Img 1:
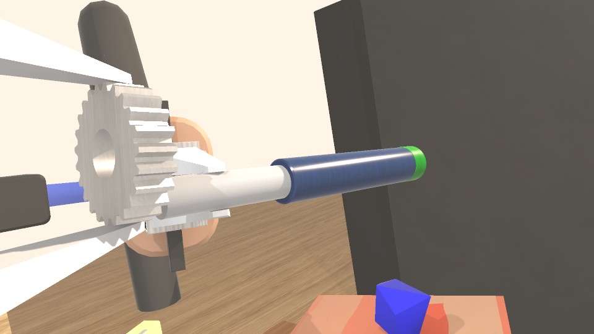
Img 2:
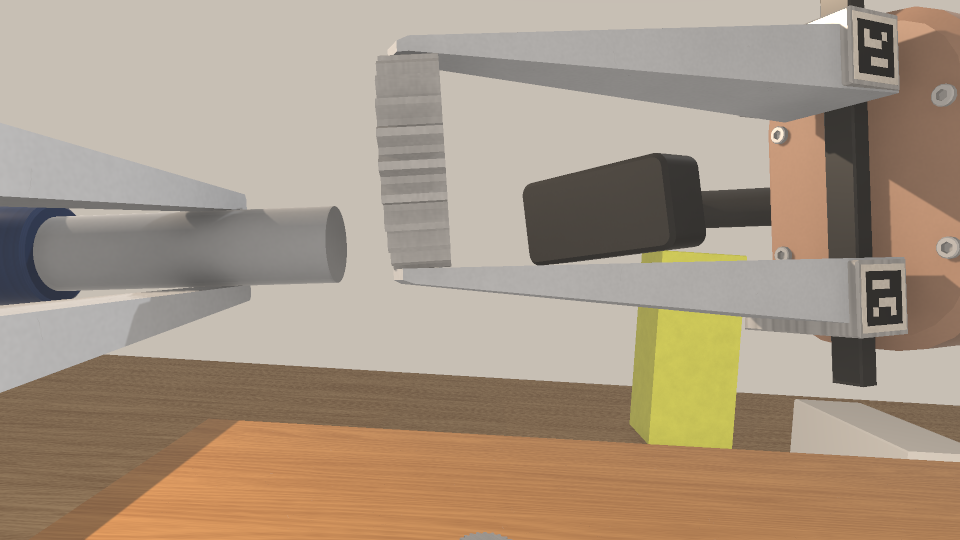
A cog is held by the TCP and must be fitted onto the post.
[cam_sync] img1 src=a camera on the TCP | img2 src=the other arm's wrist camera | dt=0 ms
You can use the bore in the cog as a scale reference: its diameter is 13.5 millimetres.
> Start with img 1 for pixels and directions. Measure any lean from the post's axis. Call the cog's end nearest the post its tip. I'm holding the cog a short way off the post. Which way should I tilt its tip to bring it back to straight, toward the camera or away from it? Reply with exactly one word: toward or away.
toward

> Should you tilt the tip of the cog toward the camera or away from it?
toward

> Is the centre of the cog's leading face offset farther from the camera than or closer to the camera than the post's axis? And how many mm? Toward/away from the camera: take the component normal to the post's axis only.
closer, 9 mm

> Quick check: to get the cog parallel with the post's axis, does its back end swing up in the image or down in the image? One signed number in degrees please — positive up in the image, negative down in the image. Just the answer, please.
-1.5

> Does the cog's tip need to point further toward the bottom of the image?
No
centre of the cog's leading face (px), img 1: (140, 153)
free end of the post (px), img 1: (158, 198)
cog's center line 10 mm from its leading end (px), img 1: (103, 154)
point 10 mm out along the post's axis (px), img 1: (125, 203)
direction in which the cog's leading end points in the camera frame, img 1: [0.66, -0.05, 0.75]
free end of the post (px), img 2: (336, 244)
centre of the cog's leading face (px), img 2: (387, 165)
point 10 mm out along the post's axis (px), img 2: (395, 242)
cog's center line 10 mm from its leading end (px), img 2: (443, 162)
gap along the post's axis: 8 mm
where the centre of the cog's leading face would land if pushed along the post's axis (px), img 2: (346, 167)
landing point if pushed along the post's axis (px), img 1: (165, 152)
